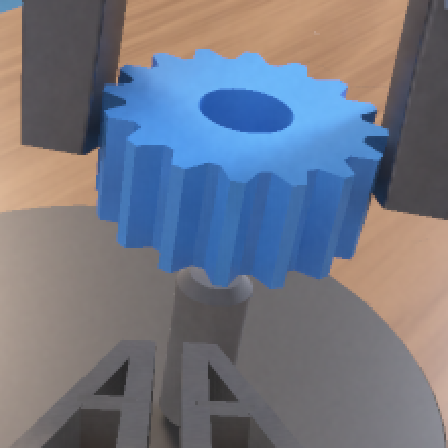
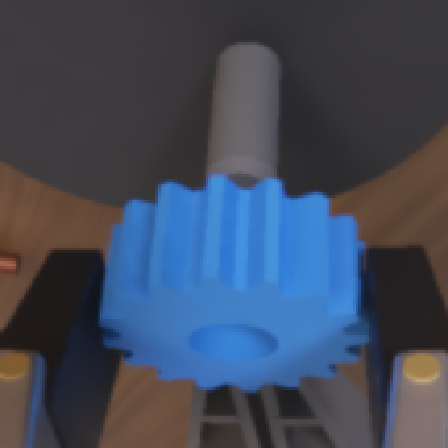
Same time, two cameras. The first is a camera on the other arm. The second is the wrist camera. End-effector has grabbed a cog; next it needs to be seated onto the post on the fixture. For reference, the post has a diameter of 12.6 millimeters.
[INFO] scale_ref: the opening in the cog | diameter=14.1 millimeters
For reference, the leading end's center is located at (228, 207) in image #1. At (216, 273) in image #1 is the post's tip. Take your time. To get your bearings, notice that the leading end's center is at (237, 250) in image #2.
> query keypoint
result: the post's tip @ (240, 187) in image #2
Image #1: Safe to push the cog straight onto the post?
Yes. It's lined up and straight, so push it straight on.
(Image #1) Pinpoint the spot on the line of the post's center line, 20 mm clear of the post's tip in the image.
(235, 166)
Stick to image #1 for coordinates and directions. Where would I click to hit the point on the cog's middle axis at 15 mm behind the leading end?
(244, 120)
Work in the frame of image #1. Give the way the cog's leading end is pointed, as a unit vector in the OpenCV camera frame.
[-0.12, 0.77, 0.62]
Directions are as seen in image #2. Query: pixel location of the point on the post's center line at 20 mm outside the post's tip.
(235, 289)
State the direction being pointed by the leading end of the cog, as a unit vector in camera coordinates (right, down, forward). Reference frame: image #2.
[-0.03, -0.81, 0.59]
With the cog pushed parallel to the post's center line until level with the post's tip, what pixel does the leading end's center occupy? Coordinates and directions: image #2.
(241, 188)
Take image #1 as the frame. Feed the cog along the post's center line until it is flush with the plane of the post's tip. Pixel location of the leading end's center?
(216, 273)
